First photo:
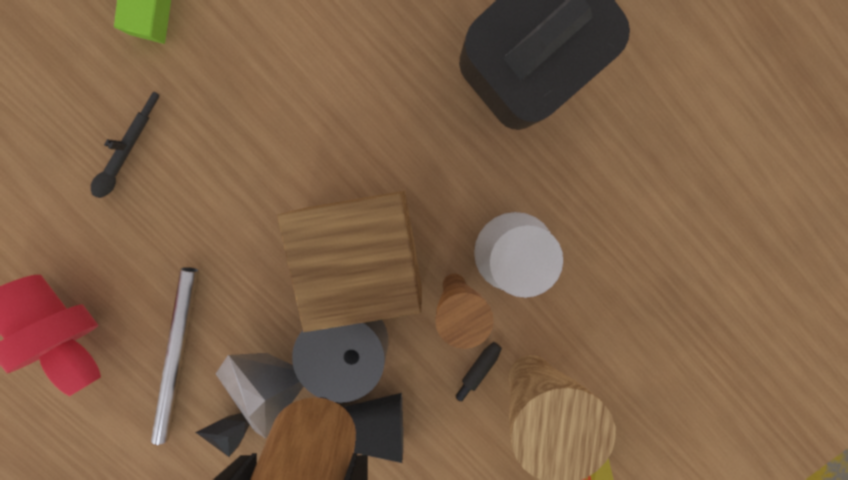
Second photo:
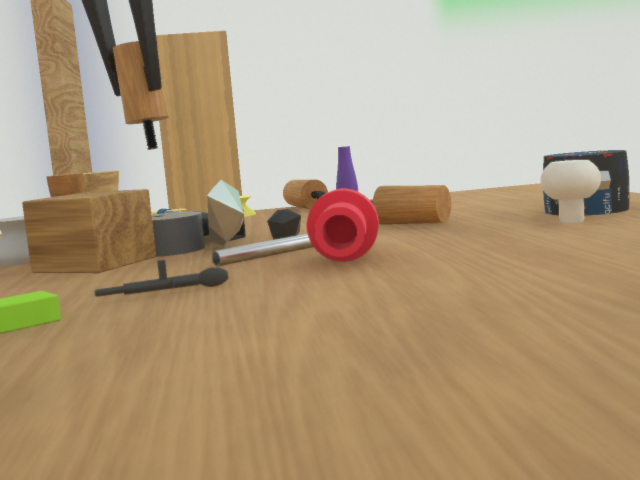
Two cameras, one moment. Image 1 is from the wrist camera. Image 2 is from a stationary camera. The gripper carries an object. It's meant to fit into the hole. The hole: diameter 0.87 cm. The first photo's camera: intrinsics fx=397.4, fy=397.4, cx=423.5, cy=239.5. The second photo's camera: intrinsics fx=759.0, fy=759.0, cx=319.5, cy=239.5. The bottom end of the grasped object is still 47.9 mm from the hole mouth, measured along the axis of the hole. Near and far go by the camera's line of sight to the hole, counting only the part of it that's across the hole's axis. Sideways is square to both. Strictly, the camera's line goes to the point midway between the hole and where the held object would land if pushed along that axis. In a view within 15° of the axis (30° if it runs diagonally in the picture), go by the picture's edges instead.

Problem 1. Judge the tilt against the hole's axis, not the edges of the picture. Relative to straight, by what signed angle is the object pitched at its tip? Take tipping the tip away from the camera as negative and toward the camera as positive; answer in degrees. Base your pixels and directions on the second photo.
+4°
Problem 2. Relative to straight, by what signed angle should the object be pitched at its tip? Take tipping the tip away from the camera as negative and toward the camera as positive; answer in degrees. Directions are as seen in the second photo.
-4°
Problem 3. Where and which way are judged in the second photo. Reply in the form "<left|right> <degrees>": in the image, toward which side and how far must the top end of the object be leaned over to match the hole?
right 4
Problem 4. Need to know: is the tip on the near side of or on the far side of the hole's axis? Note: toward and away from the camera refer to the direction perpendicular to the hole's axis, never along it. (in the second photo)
Near side
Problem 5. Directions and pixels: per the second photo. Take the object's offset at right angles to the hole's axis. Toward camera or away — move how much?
3.4 mm away from the camera.
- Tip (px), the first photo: [321, 405]
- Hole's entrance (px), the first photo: [351, 357]
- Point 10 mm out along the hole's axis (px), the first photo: [347, 365]
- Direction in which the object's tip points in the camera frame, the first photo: [-0.11, -0.14, 0.98]
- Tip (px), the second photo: [152, 149]
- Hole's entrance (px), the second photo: [158, 216]
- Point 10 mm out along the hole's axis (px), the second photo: [156, 202]
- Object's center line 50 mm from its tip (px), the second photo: [139, 78]
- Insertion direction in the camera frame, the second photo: [0.08, 0.99, 0.14]
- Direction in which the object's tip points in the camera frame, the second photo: [0.17, 0.98, 0.08]
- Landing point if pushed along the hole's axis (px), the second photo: [160, 216]
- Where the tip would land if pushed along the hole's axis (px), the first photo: [344, 355]
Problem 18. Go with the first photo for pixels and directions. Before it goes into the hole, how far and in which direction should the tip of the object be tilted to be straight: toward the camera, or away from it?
3° toward the camera
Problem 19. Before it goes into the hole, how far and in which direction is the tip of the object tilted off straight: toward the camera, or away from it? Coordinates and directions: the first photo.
3° away from the camera
